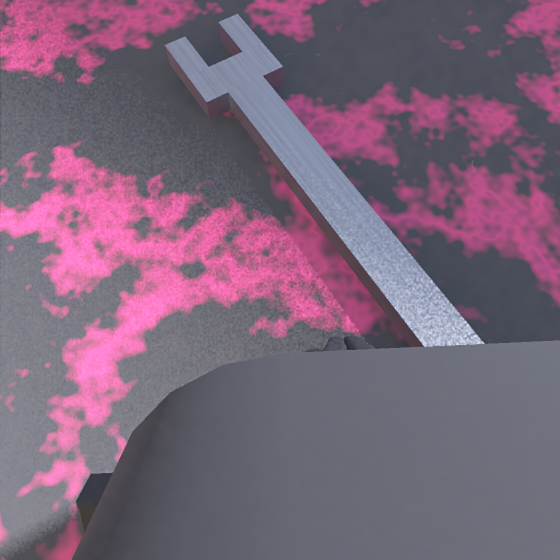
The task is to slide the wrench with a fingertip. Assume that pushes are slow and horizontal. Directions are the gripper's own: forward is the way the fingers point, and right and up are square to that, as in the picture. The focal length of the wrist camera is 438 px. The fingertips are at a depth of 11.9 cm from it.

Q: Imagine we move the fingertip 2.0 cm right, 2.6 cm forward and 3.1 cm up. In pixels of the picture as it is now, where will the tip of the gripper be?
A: (393, 209)

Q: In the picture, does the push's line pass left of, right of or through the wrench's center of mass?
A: Right of it

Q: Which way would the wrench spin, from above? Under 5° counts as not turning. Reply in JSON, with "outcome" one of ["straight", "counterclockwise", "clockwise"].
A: {"outcome": "counterclockwise"}
